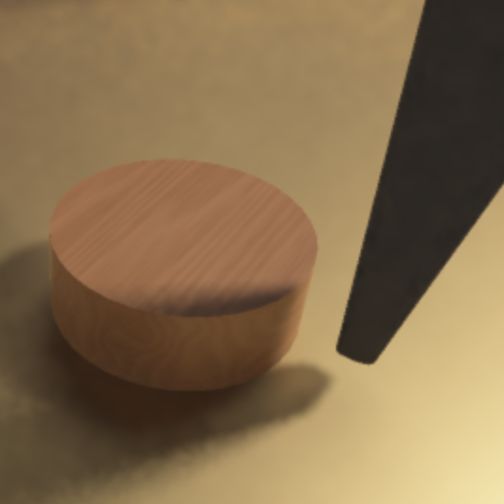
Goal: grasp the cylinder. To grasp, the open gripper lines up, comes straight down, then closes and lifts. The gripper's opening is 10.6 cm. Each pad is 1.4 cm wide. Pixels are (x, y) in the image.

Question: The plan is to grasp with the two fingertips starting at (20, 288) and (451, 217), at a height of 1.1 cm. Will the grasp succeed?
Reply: Yes.
